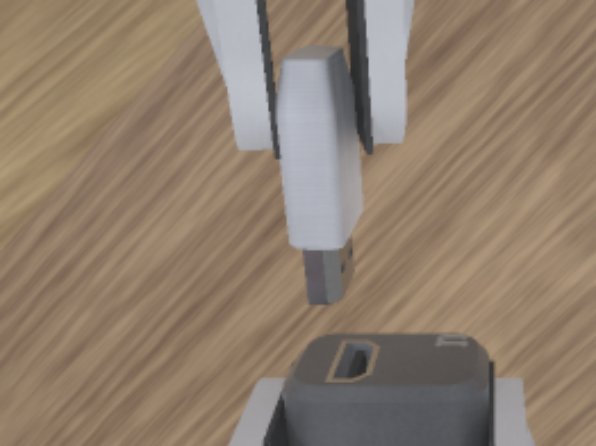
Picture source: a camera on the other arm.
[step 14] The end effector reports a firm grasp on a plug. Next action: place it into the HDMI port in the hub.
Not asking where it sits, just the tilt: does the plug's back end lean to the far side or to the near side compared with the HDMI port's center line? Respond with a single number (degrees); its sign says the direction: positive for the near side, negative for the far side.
4
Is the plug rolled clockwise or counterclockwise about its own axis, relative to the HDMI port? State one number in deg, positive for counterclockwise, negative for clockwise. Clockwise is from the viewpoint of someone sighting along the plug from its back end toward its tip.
-1
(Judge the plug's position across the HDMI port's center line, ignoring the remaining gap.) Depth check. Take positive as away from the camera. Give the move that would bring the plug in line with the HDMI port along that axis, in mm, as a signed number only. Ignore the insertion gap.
+2.7
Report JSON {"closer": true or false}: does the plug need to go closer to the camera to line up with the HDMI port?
{"closer": false}
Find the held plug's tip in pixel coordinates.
(333, 286)
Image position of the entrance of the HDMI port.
(355, 359)
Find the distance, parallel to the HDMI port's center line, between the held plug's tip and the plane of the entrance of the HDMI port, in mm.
13.4 mm
